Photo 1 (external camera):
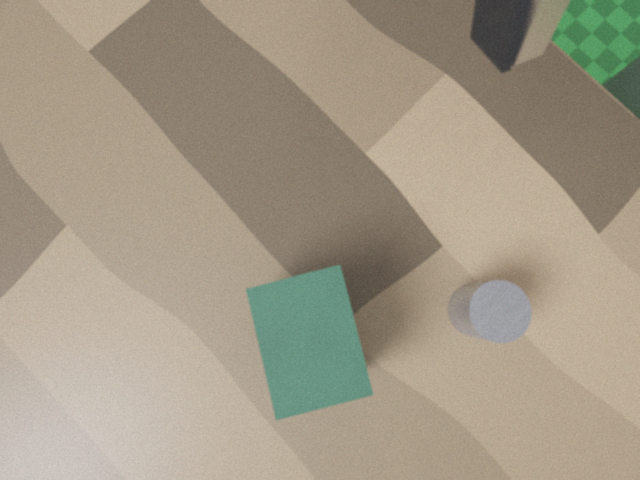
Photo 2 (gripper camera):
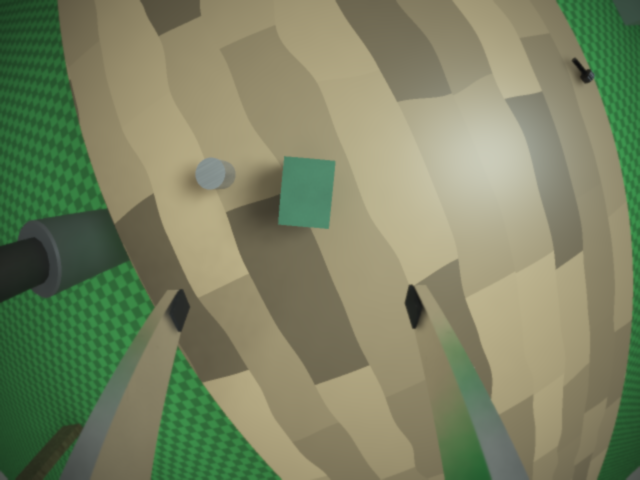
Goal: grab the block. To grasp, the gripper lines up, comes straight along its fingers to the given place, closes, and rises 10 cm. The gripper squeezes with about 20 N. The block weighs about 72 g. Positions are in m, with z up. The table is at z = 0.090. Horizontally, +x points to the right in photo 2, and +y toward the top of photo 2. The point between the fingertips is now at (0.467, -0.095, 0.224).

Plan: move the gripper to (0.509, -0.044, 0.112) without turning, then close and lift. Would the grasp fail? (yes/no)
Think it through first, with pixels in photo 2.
Open fingertips: (293, 183) and (418, 182)
Their height above the table: 0.022 m
Way in: a finger hits the block at (289, 209).
Answer: yes

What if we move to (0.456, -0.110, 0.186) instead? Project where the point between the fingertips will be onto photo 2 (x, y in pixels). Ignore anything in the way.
(279, 300)

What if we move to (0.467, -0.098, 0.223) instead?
(294, 303)
